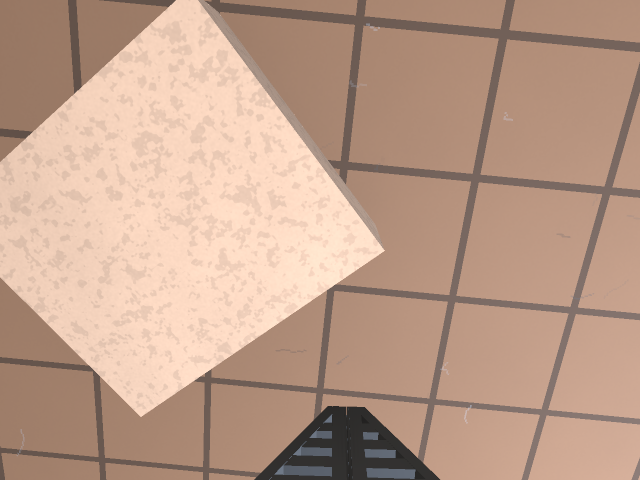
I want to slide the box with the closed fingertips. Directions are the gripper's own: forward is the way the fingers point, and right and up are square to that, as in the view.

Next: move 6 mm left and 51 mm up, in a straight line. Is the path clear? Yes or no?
No
